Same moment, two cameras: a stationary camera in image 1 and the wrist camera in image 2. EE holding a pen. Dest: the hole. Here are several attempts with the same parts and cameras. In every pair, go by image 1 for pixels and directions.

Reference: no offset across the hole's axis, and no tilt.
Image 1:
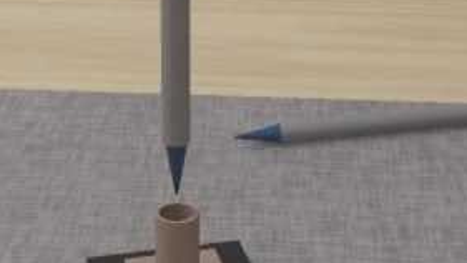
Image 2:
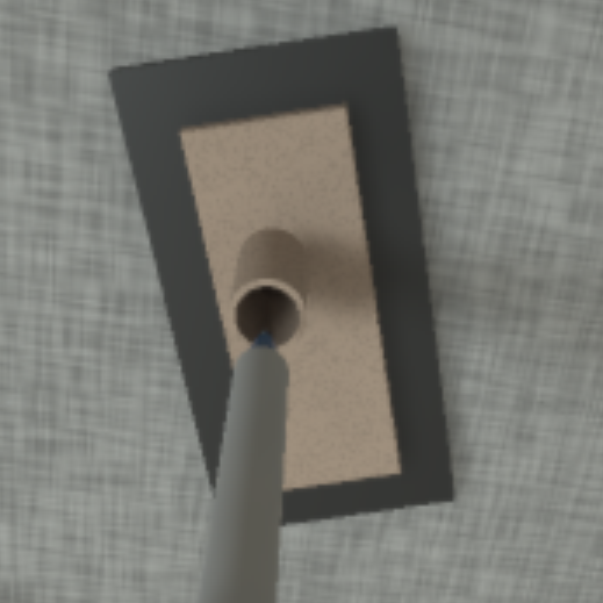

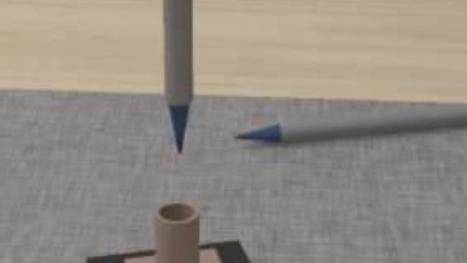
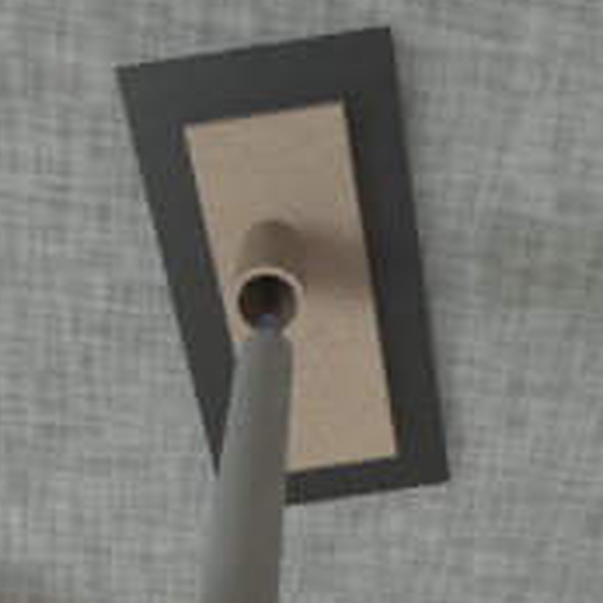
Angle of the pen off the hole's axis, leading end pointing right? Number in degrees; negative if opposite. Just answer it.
0

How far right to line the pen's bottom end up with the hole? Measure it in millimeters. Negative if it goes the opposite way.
-1.2
